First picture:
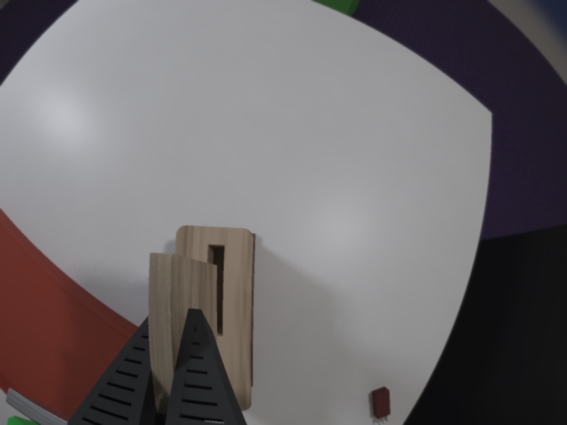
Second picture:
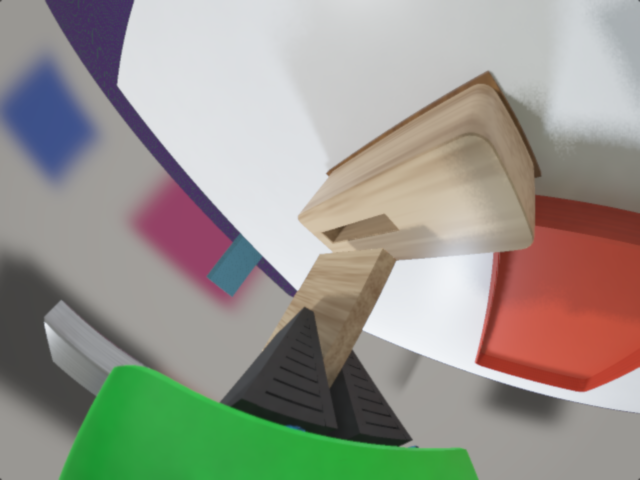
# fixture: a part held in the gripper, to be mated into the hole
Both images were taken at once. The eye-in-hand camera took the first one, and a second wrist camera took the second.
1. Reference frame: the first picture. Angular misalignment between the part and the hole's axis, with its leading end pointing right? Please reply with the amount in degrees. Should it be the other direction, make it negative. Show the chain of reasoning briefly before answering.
Leading end at x=209, y=314
50 mm back along its center line: x=165, y=337
If it were straight, that would be at x=181, y=350
The difference has a component of 15.8 px left
At about 3.53 px/mm, that's 15.8 / 3.53 = 4.5 mm
Its back end leans asin(4.5 / 50) = 5° that way, so its leading end points right
Final answer: 5
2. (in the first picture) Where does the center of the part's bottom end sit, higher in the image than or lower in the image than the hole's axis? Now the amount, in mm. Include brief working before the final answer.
Leading end at x=209, y=314, hole at x=214, y=291
Gap along the axis ≈ 13.9 mm
Pushed straight in, it lands at x=213, y=309
Its miss has a component of 17.7 px toward the bottom of the picture
Scale that way ≈ 1.93 px/mm
Offset = 17.7 / 1.93 = 9.2 mm
Final answer: lower, 9.2 mm
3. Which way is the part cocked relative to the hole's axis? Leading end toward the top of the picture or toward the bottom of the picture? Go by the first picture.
down
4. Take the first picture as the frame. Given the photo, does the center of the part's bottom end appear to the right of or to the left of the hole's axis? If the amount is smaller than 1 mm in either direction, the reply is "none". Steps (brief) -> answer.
Leading end at x=209, y=314, hole at x=214, y=291
Gap along the axis ≈ 13.9 mm
Pushed straight in, it lands at x=213, y=309
Its miss has a component of 1.2 px left
Scale that way ≈ 1.95 px/mm
Offset = 1.2 / 1.95 = 0.6 mm
Final answer: none
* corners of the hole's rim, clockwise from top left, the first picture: x=208, y=244, x=224, y=245, x=222, y=336, x=206, y=335
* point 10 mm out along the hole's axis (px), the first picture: x=211, y=294
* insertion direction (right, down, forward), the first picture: [-0.13, 0.19, 0.97]
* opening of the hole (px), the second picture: x=353, y=231
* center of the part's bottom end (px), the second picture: x=351, y=256
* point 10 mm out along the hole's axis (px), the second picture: x=342, y=249
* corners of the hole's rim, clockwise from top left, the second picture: x=321, y=232, x=384, y=214, x=398, y=229, x=332, y=243
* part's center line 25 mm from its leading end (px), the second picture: x=318, y=314
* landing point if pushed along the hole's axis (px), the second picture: x=367, y=228
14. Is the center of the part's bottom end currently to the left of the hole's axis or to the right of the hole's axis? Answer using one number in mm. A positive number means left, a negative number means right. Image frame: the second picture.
-4.3
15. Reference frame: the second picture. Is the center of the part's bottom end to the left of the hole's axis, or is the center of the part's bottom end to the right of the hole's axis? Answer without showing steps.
right
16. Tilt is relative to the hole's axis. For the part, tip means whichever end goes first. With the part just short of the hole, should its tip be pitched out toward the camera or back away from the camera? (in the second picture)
Back away from the camera
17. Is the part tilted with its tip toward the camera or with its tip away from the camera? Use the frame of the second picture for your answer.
It's tilted 5° with its tip toward the camera.
